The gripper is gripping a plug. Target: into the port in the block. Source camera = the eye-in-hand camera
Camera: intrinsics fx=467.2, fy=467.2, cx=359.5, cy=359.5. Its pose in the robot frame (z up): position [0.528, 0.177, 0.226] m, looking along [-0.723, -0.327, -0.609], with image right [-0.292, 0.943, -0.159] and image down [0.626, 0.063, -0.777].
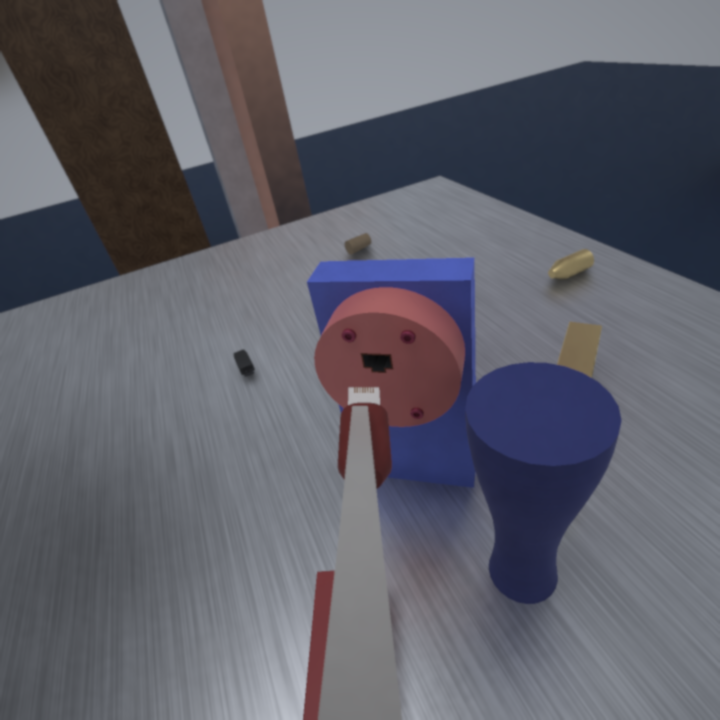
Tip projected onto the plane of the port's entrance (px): (376, 359)

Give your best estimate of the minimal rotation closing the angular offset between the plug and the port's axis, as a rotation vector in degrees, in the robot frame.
[0, 7, -16]

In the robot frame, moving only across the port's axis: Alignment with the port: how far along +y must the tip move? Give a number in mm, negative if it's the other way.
0.1
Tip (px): (363, 394)

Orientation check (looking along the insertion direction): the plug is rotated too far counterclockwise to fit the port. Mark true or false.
False

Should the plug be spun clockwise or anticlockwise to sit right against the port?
anticlockwise

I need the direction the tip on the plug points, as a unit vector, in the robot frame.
[-0.94, -0.31, -0.12]

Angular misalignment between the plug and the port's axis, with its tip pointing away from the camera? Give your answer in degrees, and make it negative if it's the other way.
13.0

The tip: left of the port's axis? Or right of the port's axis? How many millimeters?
0.4 mm left

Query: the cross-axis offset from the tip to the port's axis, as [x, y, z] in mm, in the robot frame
[0.0, 0.1, -0.8]
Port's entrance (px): (377, 361)
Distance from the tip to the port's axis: 0.8 mm
